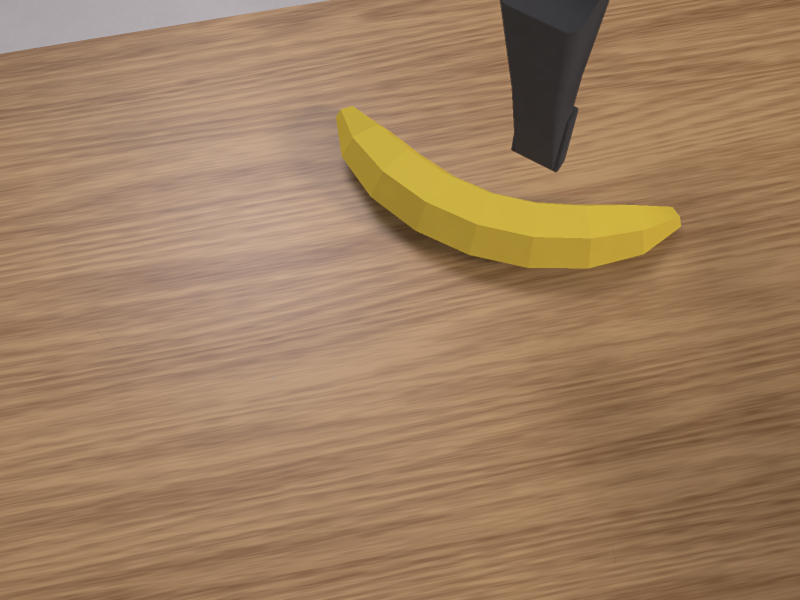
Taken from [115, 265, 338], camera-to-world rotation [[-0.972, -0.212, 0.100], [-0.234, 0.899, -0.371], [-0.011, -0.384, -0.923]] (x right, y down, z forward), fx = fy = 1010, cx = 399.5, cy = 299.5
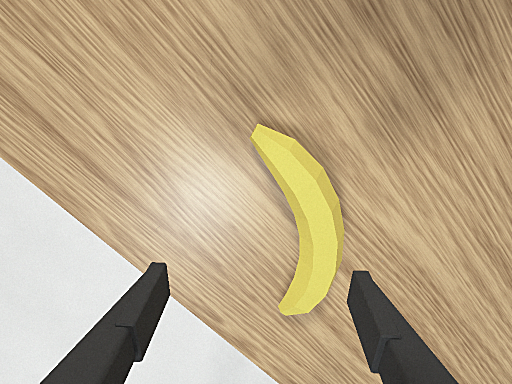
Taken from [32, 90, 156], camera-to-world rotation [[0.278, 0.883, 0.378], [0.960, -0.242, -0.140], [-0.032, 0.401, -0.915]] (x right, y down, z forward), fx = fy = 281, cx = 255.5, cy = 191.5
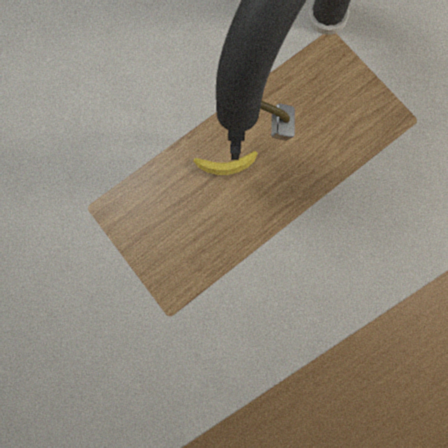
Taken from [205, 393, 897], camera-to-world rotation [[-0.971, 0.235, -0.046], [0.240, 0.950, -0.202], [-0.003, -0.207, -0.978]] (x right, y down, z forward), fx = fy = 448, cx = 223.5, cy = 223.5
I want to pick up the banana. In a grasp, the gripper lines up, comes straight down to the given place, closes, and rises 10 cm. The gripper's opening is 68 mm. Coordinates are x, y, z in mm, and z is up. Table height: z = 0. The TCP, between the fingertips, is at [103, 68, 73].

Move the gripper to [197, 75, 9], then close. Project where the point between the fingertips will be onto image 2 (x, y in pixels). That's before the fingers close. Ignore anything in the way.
[307, 319]

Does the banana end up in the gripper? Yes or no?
No

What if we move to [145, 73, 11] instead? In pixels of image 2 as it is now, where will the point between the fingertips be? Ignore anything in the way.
[287, 263]

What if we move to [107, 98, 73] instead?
[341, 274]

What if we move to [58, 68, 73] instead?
[219, 175]

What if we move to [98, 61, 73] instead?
[236, 276]

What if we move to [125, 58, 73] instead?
[250, 327]

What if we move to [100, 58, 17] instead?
[243, 211]
